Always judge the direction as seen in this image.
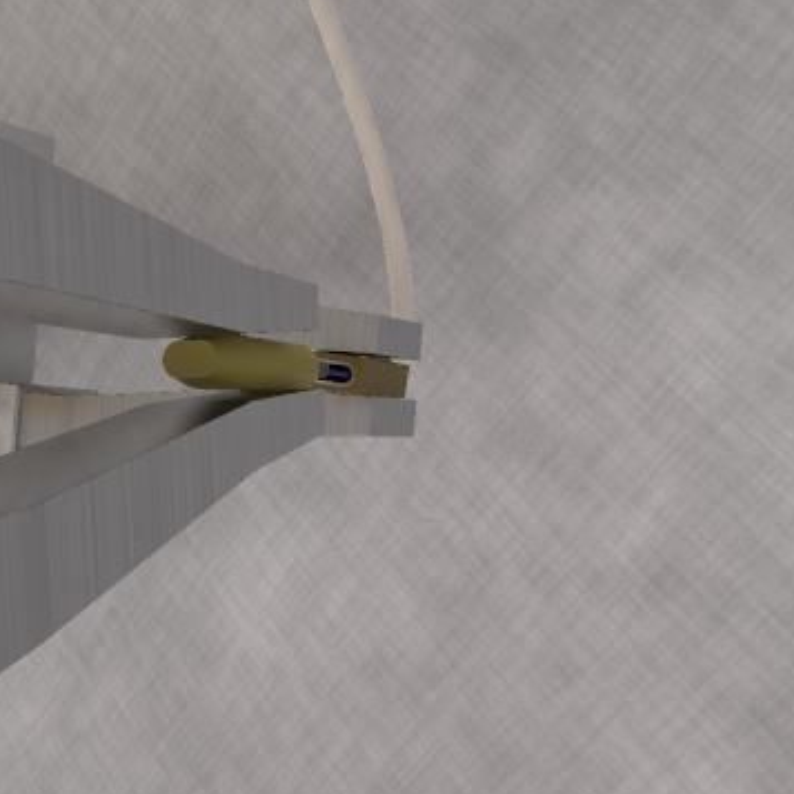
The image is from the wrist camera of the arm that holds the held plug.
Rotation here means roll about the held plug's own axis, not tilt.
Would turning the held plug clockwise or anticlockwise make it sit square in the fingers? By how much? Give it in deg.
0 deg
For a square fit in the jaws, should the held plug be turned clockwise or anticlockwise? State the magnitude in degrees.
0 deg
